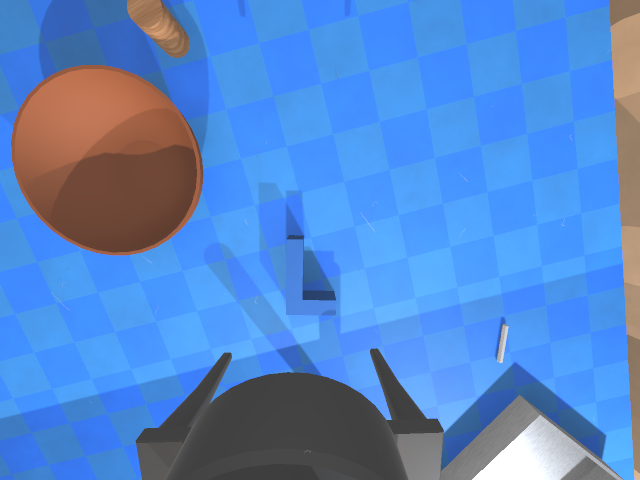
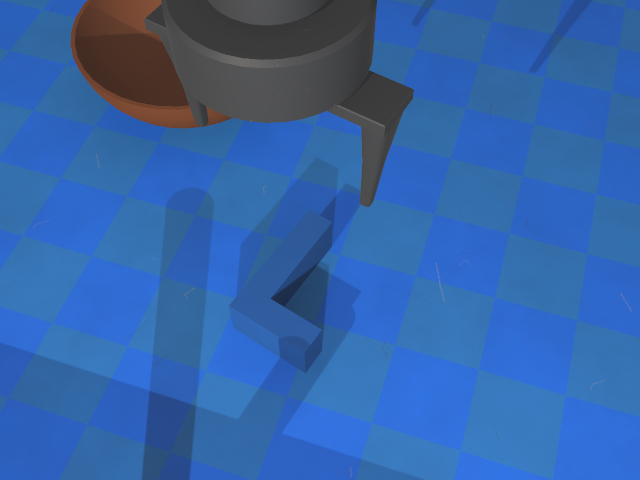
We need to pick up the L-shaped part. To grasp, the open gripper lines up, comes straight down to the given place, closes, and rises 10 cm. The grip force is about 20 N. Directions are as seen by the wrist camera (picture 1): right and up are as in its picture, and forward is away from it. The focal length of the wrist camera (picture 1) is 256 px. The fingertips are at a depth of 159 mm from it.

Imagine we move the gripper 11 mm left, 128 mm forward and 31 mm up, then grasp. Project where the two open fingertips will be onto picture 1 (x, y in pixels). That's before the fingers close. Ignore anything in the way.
(261, 276) and (338, 274)

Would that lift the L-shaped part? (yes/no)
yes
